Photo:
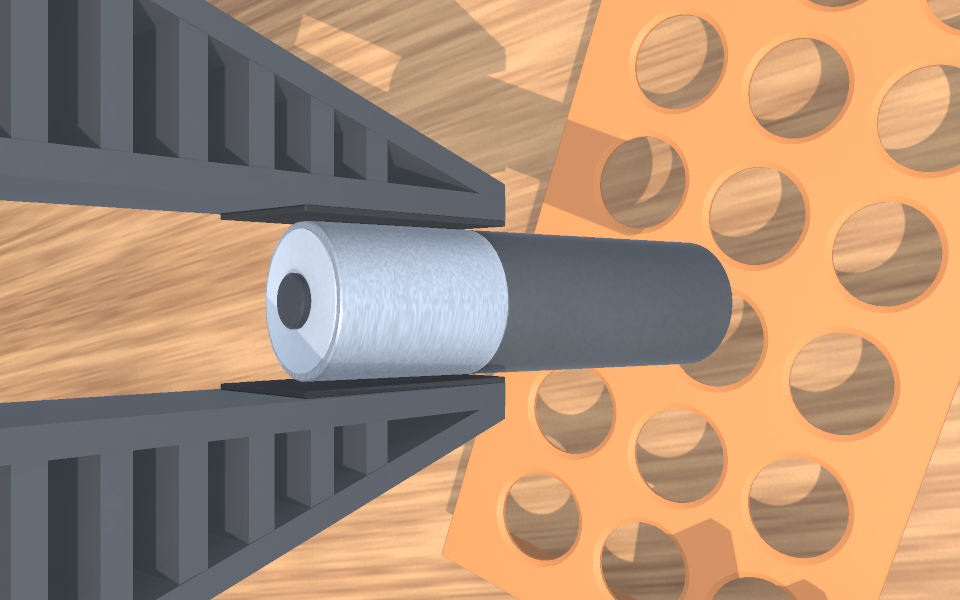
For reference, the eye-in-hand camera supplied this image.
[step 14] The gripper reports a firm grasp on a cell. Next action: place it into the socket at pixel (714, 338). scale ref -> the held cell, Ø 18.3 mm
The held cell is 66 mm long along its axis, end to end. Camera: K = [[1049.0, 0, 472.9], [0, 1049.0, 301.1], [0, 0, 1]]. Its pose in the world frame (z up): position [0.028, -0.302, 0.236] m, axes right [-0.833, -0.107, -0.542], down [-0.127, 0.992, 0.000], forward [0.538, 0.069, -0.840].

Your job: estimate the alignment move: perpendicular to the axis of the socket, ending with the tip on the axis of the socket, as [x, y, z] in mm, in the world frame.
[17.6, 9.9, 0.0]

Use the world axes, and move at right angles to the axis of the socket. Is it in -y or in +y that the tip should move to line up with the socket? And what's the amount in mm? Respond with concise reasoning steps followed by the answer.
Move down in the image ≈ 6.5 mm, along [-0.19, 0.98, 0.00]
Move away from the camera ≈ 19.2 mm, along [0.98, 0.19, 0.00]
y: 6.5 × 0.98 + 19.2 × 0.19 = 10.0 mm
So: +y, 10.0 mm

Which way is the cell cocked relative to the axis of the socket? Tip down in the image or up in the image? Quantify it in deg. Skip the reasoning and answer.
Down, 1 deg

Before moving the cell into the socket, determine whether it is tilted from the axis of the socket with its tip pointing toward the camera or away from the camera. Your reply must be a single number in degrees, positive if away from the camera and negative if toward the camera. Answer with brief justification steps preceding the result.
If it were straight, the cell would be seen about 21° from end-on
It's seen about 41° from end-on
Its rear end leans 41 - 21 = 20° away from the camera, so its tip points toward the camera
So: -20

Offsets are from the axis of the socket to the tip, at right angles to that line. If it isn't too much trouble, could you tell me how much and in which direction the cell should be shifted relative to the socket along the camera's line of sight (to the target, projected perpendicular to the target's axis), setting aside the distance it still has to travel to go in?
19.2 mm away from the camera

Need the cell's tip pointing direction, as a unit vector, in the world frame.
[-0.34, -0.04, -0.94]

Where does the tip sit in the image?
(685, 303)

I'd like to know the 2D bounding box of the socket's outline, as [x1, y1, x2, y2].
[669, 290, 762, 386]

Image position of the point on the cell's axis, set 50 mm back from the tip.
(409, 301)

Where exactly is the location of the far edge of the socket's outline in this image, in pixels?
(669, 340)

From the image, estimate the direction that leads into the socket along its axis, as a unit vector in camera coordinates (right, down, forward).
[0.54, 0.00, 0.84]

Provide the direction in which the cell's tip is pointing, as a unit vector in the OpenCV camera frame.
[0.80, 0.00, 0.60]

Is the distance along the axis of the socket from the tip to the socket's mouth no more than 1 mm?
No

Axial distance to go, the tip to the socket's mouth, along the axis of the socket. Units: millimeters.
64.4 mm

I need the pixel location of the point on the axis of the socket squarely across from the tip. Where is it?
(574, 350)

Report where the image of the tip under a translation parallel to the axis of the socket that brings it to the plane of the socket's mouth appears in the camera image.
(804, 302)
